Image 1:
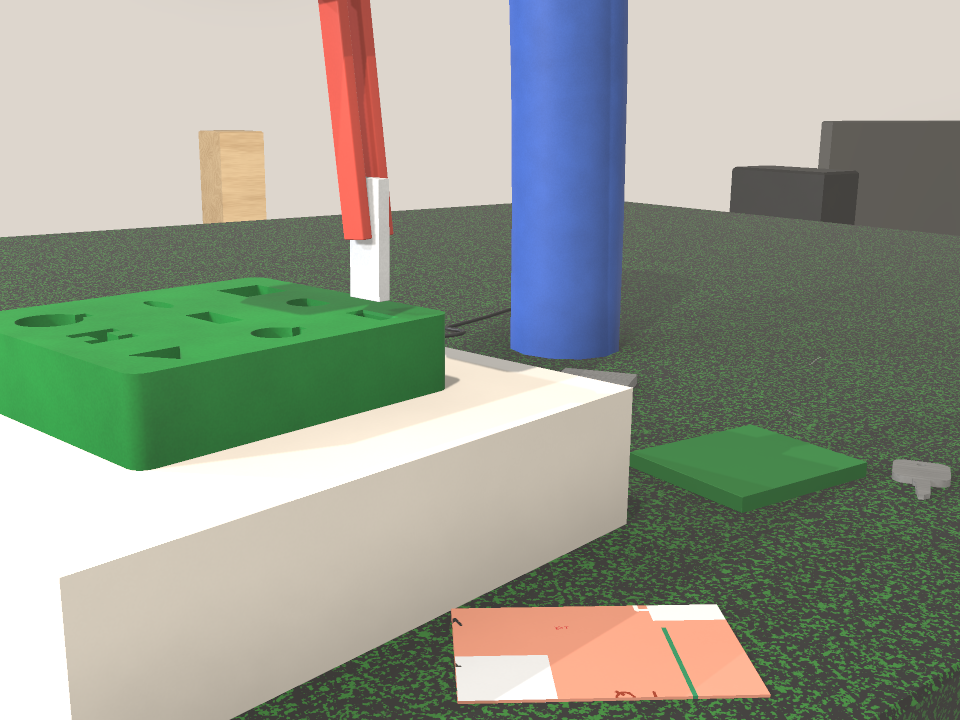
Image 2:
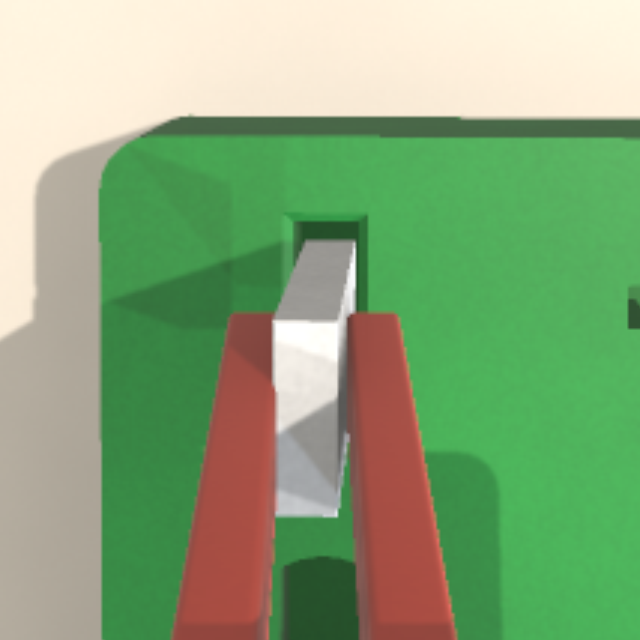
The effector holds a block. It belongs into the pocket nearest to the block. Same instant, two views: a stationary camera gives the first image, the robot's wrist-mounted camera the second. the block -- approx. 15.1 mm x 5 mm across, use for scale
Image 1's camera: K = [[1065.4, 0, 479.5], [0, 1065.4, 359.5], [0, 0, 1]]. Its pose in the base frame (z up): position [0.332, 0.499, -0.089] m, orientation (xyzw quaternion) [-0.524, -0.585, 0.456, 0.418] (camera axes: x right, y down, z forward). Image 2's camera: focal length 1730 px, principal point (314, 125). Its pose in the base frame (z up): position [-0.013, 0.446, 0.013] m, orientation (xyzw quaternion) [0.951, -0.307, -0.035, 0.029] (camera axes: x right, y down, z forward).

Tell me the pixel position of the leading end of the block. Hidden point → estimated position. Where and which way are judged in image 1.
(369, 298)
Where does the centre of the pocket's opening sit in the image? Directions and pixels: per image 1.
(371, 314)
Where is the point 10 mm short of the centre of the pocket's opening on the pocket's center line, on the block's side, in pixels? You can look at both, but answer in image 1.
(371, 287)
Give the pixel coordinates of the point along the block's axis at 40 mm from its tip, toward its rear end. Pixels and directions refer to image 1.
(368, 185)
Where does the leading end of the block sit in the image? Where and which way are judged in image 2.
(330, 314)
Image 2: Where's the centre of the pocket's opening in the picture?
(325, 303)
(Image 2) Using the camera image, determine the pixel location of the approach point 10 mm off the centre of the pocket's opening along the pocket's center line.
(320, 322)
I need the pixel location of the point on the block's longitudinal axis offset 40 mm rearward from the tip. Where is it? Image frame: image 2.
(307, 410)
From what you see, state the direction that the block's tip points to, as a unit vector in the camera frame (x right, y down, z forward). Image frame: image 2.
[0.05, -0.08, 1.00]
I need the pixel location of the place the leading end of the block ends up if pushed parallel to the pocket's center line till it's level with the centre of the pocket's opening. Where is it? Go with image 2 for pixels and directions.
(332, 304)
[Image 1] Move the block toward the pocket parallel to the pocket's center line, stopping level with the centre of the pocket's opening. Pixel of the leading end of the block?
(370, 315)
